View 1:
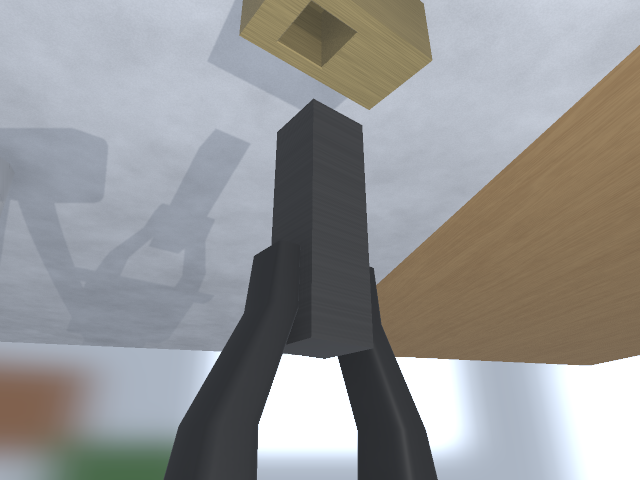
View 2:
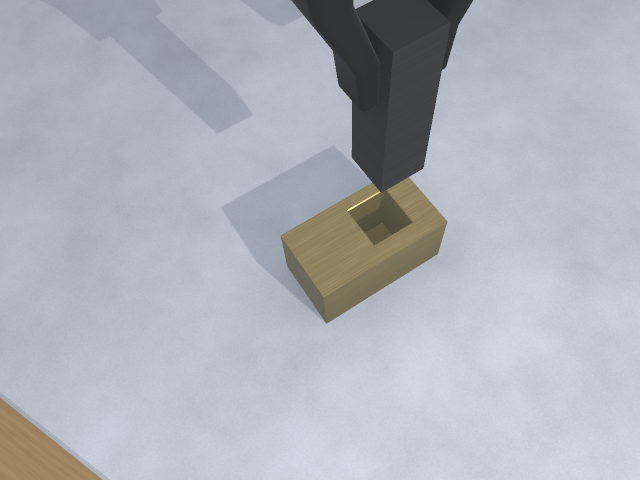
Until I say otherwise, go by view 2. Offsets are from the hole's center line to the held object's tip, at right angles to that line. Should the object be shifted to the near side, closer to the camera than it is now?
No
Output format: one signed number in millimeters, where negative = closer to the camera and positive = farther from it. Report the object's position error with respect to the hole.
-1
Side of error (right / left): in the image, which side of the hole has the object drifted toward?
Right
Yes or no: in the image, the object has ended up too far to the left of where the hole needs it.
No
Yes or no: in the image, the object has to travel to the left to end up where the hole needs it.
Yes
